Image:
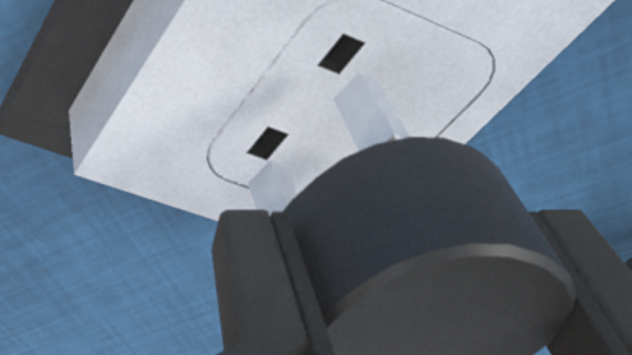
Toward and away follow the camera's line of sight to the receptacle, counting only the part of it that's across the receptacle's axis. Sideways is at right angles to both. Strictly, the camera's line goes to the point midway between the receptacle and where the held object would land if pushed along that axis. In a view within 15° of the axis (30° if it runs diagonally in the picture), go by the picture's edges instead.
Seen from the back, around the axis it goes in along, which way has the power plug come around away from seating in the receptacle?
Clockwise
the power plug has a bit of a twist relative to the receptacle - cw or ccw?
cw
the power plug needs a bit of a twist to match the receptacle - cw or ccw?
ccw
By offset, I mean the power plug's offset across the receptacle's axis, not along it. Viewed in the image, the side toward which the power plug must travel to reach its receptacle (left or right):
Right
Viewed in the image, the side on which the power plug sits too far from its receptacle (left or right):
Left
